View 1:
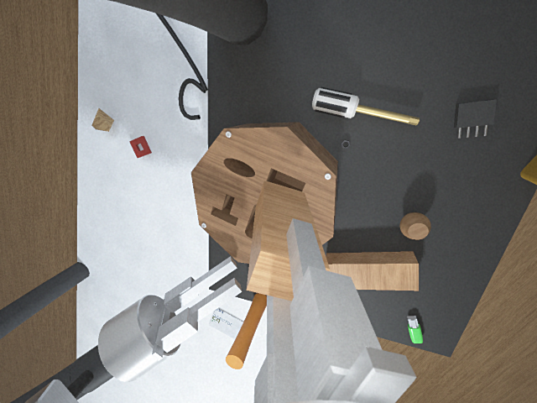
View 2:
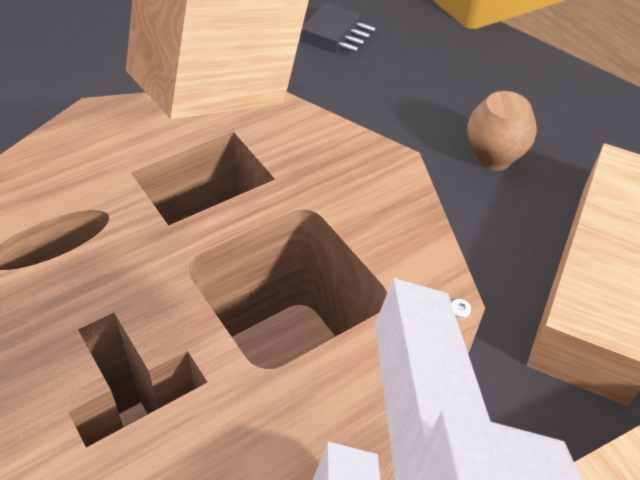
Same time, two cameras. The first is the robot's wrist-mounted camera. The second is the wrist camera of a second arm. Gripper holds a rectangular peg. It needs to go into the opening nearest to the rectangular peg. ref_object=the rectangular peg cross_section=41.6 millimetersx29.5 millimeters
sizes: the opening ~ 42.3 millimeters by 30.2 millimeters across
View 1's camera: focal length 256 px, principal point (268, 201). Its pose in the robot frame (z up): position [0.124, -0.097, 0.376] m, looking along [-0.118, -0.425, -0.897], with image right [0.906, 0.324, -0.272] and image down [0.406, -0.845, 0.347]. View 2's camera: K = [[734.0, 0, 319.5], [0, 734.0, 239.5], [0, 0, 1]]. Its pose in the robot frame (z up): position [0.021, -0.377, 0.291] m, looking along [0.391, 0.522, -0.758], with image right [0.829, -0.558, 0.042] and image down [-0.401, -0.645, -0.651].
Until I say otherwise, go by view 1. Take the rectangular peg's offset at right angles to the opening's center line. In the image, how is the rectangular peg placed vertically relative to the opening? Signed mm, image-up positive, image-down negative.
-1.2 mm
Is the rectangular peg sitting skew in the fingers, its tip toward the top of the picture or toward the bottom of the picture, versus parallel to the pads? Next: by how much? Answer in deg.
0.0°
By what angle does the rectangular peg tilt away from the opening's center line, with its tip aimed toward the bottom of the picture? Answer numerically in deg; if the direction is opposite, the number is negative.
-3.0
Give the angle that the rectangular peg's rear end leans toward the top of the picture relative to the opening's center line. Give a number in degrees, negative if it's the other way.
-3.0
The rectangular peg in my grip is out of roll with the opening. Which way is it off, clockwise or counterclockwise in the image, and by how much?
Counterclockwise, by 1.7°.
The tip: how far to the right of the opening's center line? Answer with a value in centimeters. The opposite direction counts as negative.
0.45
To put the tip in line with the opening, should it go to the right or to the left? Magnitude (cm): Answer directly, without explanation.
0.45 cm left
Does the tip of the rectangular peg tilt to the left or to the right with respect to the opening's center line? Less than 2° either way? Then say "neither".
Left
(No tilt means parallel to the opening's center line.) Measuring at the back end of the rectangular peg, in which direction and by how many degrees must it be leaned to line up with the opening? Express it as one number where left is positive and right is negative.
+15.6°
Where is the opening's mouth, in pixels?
(283, 187)
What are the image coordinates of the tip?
(279, 199)
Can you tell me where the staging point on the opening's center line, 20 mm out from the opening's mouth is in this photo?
(279, 192)
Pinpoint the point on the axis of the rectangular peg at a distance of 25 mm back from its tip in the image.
(280, 210)
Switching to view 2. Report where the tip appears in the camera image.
(206, 87)
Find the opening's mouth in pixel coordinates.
(203, 175)
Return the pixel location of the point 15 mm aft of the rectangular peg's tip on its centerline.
(213, 44)
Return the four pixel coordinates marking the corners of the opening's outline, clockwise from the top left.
(130, 172), (233, 131), (275, 179), (168, 225)
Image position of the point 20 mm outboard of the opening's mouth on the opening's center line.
(198, 133)
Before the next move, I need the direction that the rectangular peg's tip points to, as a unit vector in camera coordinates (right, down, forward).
[-0.24, 0.76, 0.60]
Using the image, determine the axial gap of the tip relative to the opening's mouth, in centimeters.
3.71
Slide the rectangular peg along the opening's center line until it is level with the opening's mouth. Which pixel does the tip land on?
(213, 170)
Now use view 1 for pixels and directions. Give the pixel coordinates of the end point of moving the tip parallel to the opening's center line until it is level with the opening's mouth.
(287, 188)
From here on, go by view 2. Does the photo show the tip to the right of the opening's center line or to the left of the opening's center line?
Right
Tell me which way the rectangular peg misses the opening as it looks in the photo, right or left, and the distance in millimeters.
Right, 4.1 millimeters
